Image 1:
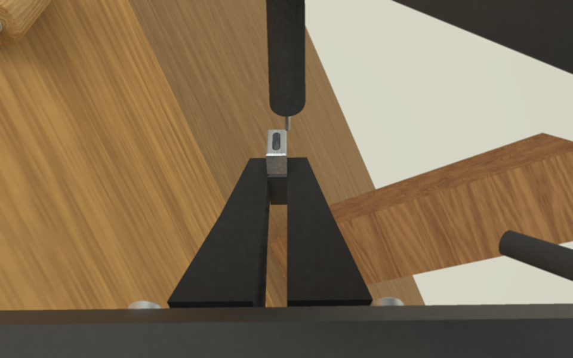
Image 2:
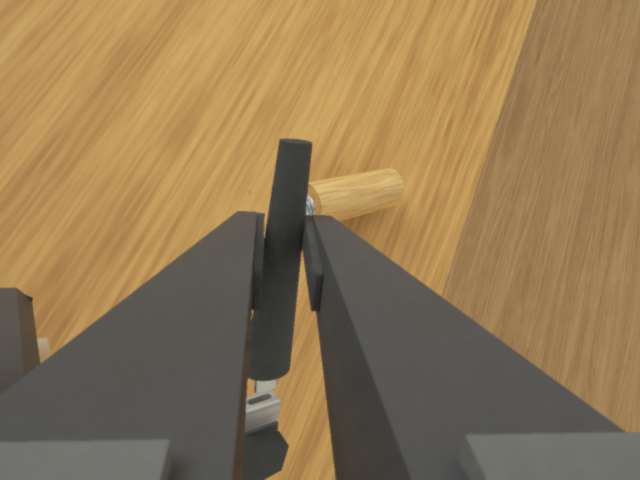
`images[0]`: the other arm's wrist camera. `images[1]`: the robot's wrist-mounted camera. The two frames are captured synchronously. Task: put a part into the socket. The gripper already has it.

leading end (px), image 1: [287, 123]
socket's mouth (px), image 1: [276, 141]
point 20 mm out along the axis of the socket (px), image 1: [272, 77]
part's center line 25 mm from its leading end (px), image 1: [286, 26]
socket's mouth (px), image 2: [259, 399]
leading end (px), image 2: [264, 389]
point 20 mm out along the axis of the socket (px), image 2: [264, 342]
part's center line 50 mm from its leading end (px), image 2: [285, 222]
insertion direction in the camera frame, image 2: [-0.12, 0.91, 0.40]
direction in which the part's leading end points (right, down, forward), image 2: [-0.15, 0.91, 0.38]
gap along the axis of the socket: 6.5 mm
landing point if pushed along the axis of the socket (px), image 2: [263, 407]
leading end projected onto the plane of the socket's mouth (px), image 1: [288, 141]
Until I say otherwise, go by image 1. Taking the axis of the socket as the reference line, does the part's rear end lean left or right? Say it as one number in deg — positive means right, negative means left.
+0.1
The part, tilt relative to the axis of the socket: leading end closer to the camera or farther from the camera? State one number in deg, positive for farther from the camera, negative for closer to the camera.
-2.2
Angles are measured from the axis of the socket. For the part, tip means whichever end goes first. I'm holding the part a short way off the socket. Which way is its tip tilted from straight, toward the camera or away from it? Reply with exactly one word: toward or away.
toward
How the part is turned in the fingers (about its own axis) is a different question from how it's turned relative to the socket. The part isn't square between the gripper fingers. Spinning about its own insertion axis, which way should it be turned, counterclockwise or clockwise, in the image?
clockwise
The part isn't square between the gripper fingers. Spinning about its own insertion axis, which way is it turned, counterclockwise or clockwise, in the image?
counterclockwise
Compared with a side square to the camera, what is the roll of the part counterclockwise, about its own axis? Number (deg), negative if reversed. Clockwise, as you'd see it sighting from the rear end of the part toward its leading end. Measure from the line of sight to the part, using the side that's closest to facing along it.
-3.2
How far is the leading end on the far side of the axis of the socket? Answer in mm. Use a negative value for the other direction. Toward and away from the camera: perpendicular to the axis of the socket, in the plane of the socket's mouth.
-0.5
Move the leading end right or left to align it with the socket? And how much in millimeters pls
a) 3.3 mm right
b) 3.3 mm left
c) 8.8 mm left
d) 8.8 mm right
b
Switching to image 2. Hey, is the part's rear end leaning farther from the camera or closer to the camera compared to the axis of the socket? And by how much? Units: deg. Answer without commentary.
farther, 1.0°
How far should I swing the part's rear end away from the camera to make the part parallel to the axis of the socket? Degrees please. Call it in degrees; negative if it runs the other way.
-1.0
